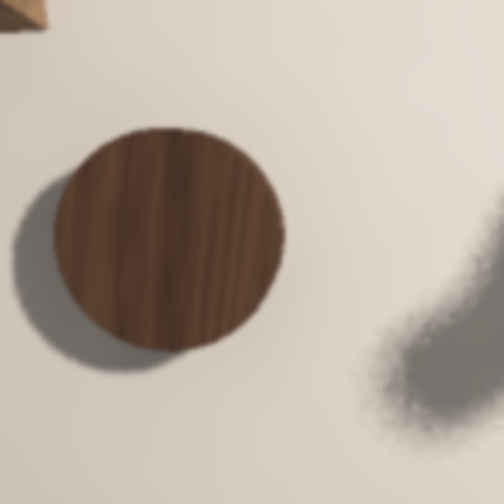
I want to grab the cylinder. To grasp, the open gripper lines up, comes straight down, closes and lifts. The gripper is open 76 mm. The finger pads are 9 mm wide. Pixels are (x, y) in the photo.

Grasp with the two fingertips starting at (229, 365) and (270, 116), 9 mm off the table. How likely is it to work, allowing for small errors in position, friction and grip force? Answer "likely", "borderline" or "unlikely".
borderline
